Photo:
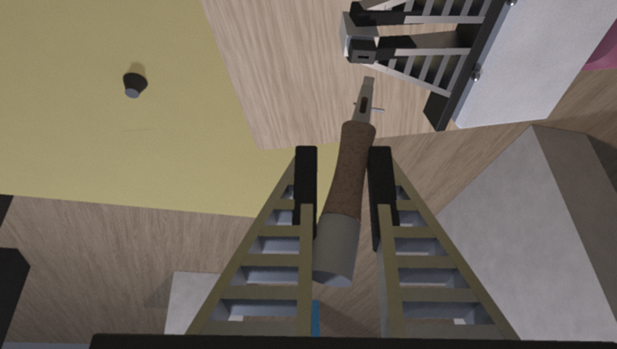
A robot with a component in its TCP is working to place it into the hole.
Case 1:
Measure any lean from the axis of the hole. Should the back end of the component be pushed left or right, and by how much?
Right, 15°

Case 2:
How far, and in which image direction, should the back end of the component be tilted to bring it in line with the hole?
15° to the right
